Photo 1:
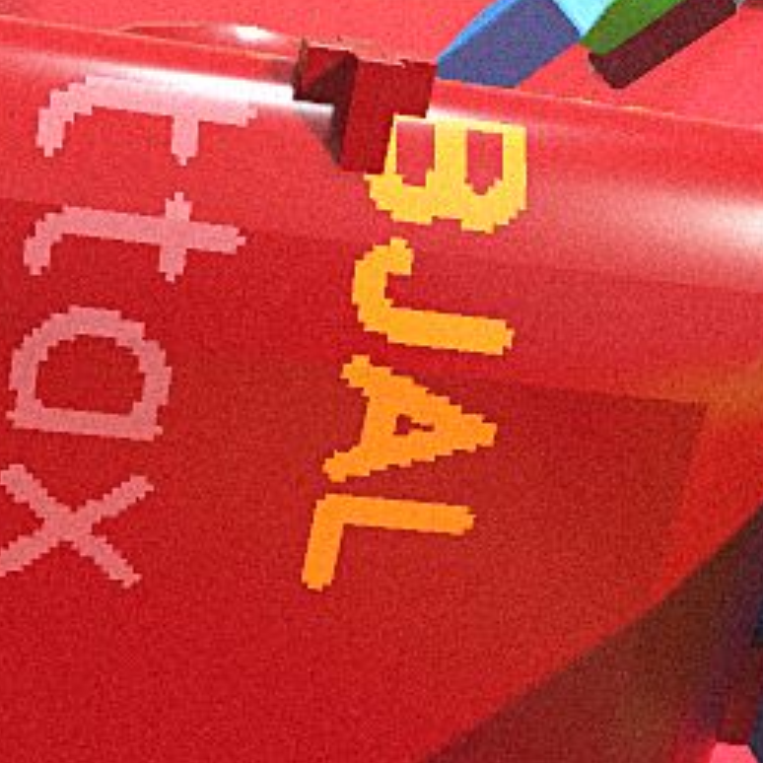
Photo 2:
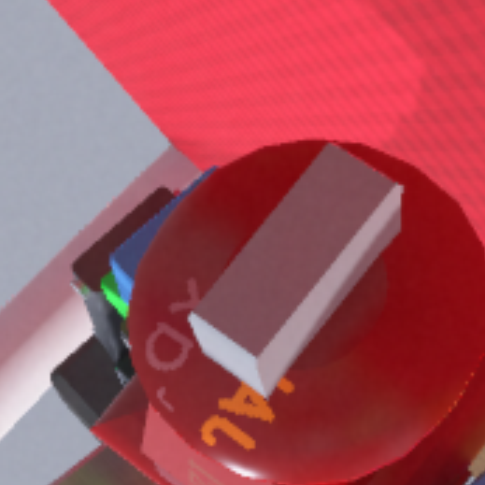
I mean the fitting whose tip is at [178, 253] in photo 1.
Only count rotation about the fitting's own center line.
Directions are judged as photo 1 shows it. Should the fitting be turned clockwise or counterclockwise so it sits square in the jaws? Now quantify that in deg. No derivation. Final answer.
Counterclockwise, 9 degrees
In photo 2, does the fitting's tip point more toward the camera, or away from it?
Toward
